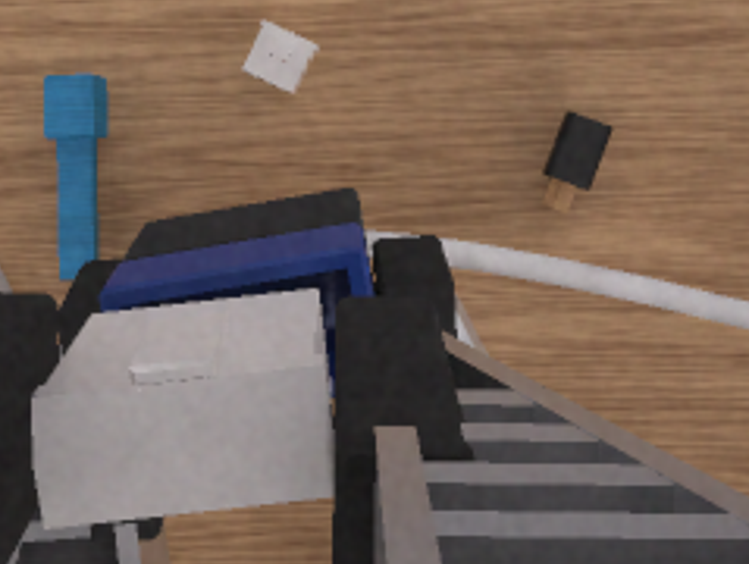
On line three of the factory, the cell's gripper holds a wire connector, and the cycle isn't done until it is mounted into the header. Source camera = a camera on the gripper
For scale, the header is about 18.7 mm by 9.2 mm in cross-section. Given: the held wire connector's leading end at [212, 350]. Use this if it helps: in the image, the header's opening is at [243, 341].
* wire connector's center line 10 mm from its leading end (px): [197, 400]
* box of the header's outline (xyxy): [119, 267, 366, 412]
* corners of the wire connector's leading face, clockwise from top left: [92, 312], [318, 286], [331, 388], [108, 413]
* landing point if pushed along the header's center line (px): [215, 341]
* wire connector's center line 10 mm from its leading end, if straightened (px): [198, 400]
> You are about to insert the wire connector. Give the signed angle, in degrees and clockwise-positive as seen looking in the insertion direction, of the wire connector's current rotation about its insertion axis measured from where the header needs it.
+3°
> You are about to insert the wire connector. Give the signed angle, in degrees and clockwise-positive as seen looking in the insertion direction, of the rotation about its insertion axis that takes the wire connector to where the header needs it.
-3°
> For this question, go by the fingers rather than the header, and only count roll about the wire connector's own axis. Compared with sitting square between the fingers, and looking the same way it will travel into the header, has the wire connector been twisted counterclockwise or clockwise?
counterclockwise
